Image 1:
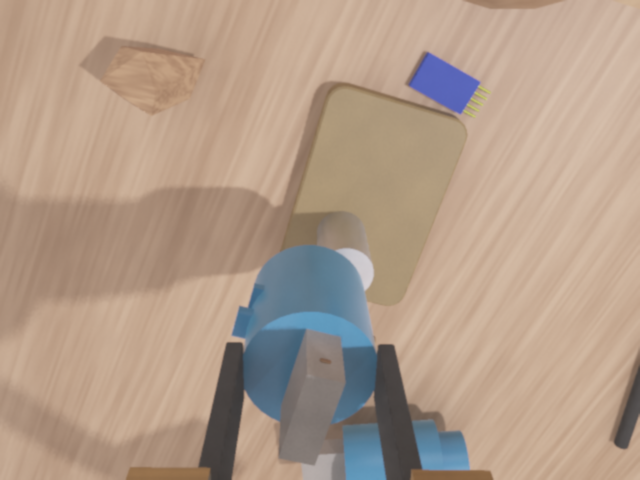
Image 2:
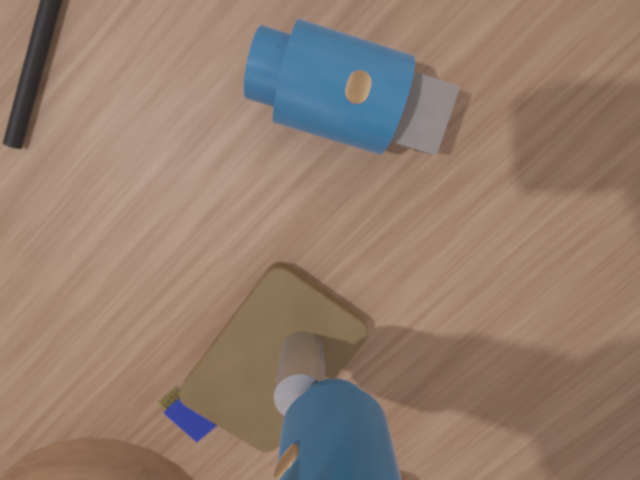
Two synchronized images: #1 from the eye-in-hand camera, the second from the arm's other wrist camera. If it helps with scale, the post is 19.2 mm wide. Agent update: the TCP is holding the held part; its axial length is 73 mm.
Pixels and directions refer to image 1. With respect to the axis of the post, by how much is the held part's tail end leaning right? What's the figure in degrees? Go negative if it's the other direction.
+0.6
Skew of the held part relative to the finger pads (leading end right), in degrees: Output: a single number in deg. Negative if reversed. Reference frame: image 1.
-0.6
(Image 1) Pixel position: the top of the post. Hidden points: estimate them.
x=345, y=273
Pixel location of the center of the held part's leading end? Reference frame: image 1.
x=308, y=279
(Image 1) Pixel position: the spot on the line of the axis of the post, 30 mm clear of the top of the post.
x=351, y=319
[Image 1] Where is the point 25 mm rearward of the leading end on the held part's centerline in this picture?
x=309, y=316
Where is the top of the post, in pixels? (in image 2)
x=299, y=397
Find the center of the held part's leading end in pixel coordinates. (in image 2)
x=333, y=408
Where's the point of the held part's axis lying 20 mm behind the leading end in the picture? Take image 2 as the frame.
x=335, y=448
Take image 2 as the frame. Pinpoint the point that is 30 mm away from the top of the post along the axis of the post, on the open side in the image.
x=296, y=458
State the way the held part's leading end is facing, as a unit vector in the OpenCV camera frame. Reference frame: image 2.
[0.00, -0.24, 0.97]
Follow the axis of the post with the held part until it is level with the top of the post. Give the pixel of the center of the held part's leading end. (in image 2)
x=333, y=405
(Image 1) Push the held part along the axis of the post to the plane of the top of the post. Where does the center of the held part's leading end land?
x=308, y=276
